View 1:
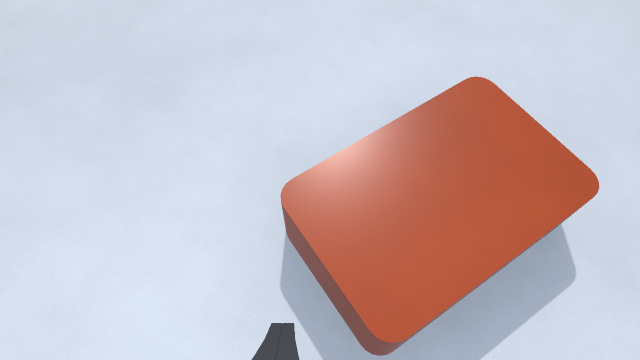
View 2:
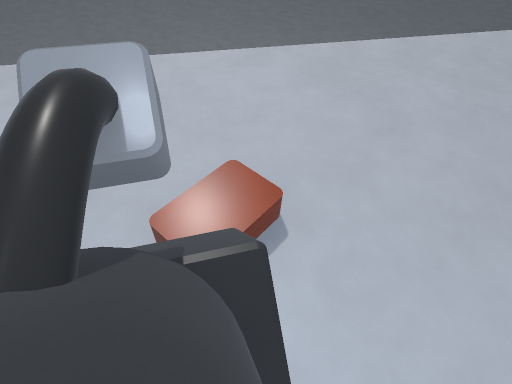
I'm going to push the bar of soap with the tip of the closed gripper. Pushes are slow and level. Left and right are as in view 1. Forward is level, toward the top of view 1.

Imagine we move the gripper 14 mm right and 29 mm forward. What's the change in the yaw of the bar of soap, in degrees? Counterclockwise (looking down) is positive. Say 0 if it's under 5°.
-8
